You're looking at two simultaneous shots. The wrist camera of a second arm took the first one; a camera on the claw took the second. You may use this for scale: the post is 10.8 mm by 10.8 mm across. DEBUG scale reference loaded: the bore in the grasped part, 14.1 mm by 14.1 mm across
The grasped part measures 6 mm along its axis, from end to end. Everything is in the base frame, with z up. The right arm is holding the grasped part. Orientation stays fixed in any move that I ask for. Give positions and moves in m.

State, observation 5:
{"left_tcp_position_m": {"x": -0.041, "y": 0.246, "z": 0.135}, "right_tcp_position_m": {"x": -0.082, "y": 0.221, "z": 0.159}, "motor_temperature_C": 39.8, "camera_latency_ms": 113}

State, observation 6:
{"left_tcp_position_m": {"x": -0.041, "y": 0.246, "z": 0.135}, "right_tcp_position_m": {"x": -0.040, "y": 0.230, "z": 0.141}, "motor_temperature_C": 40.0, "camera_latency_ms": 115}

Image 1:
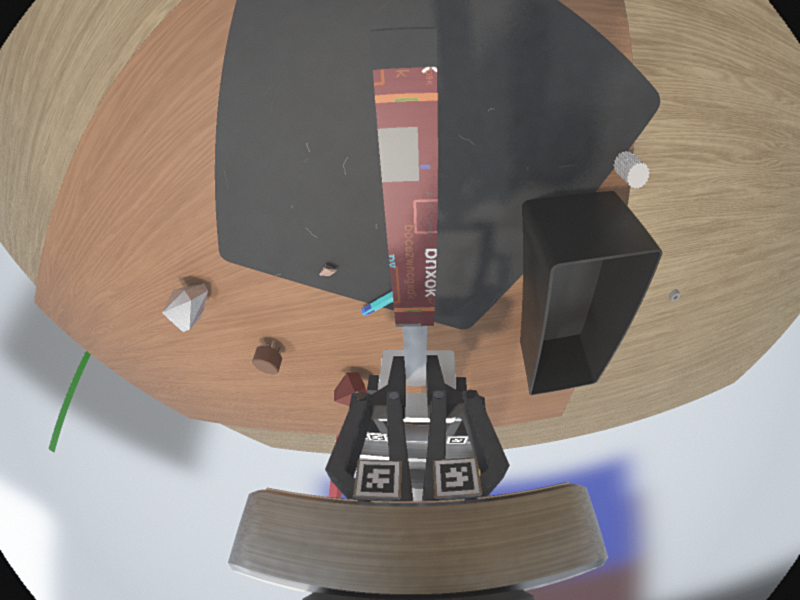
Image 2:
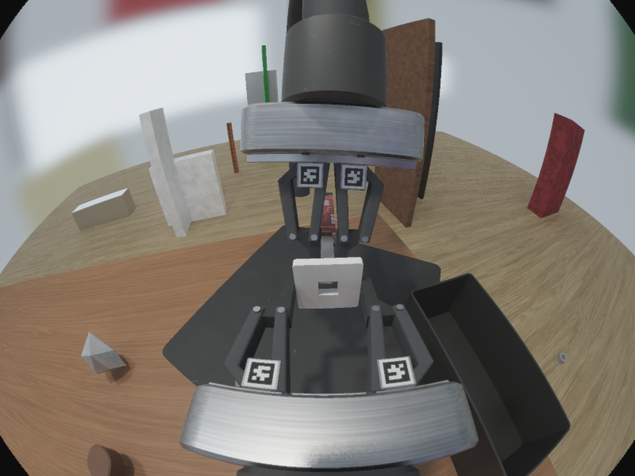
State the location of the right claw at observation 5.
{"x": -0.082, "y": 0.221, "z": 0.159}
